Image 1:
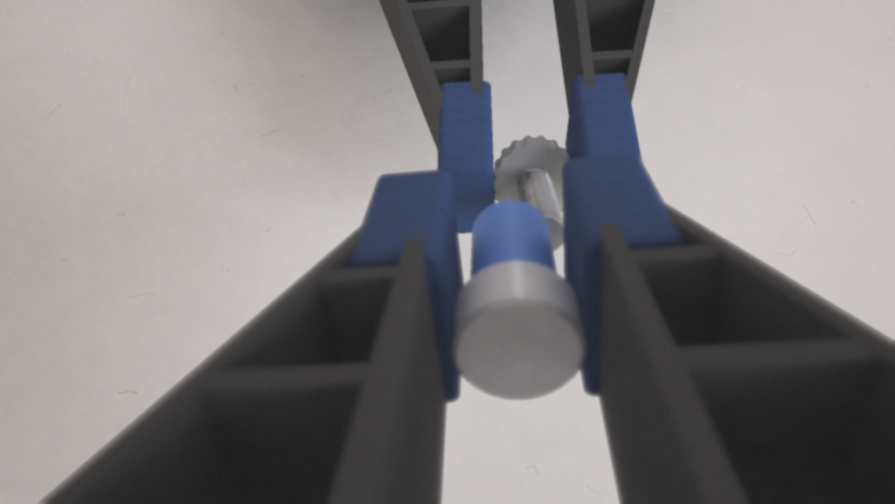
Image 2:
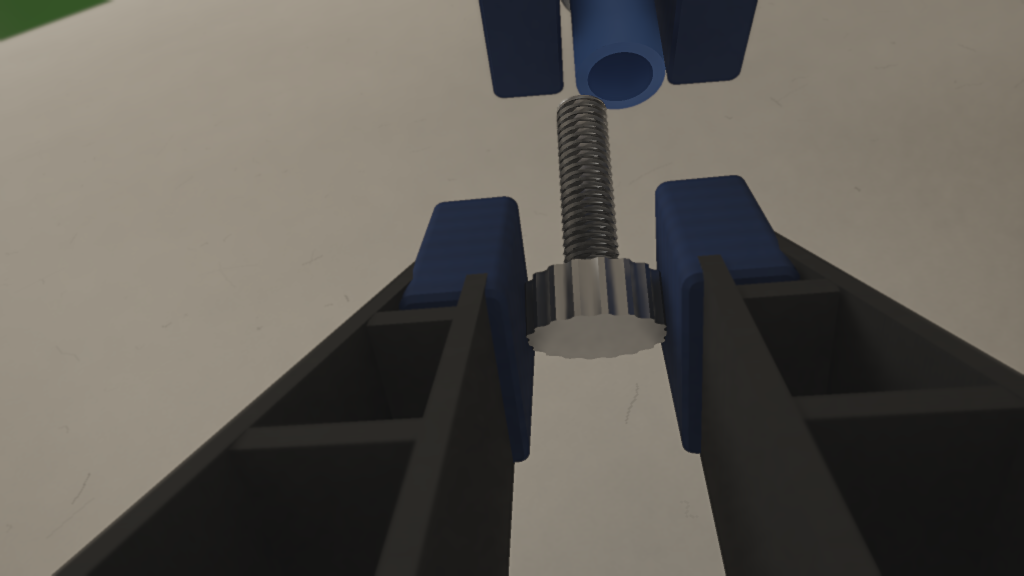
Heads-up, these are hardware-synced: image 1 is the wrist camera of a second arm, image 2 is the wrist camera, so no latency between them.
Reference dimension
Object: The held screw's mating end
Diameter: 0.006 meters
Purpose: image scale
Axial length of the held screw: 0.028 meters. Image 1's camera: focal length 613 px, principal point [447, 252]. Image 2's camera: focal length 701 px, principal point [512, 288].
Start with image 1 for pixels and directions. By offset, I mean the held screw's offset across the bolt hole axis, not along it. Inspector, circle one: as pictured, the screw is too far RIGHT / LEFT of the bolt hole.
Right

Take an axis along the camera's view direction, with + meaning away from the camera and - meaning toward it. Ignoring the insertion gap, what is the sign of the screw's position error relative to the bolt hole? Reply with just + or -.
+

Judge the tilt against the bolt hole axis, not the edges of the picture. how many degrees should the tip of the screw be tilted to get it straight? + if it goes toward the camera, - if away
-7°

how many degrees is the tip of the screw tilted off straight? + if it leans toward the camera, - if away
+7°
